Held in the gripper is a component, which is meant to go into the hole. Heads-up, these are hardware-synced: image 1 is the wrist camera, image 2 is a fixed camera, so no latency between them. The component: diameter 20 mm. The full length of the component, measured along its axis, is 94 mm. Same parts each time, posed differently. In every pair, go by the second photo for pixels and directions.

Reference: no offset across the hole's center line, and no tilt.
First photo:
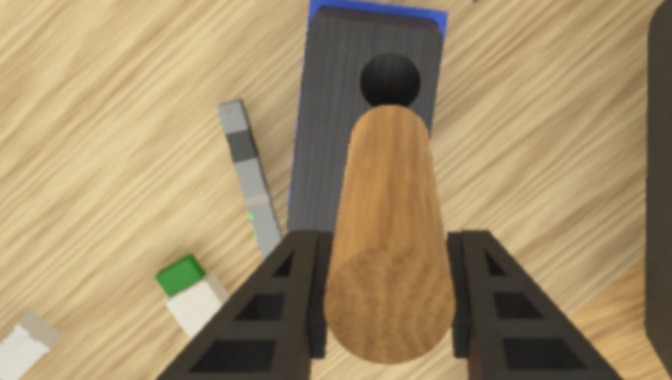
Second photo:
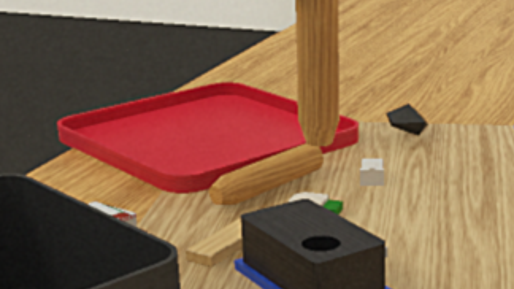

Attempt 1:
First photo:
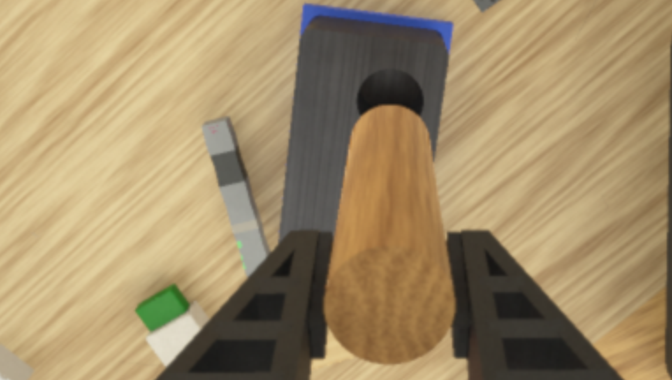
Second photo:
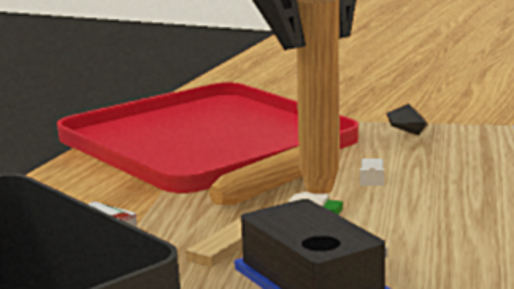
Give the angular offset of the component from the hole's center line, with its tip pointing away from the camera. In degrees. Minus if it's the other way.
0
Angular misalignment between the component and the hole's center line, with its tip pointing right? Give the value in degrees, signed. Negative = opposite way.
0
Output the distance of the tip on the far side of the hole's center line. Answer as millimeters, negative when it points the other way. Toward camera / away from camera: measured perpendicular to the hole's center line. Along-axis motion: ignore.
0.1

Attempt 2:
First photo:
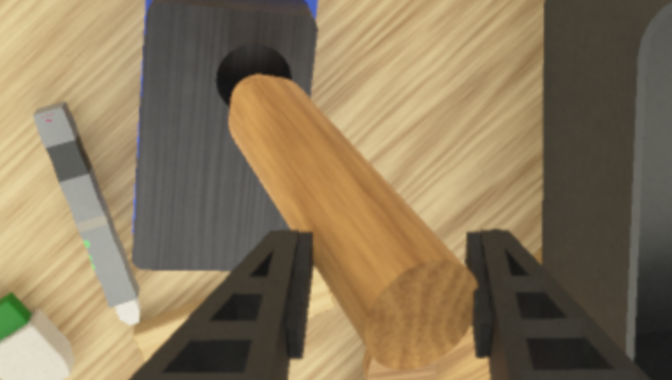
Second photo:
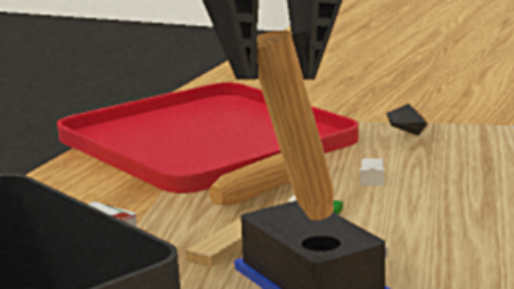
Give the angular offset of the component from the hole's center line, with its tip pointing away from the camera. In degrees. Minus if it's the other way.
6
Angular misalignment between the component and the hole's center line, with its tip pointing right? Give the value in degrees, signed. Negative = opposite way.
14
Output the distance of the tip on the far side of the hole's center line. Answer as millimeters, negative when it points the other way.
-0.1
